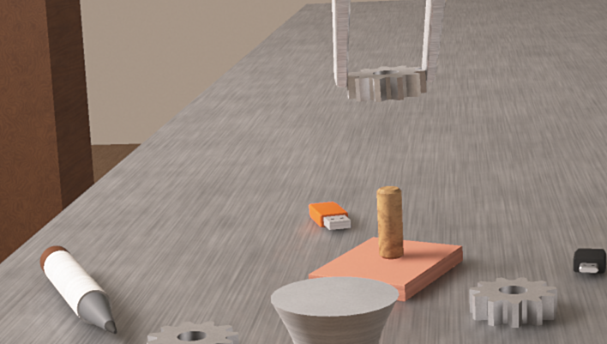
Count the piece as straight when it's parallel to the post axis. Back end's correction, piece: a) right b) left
a
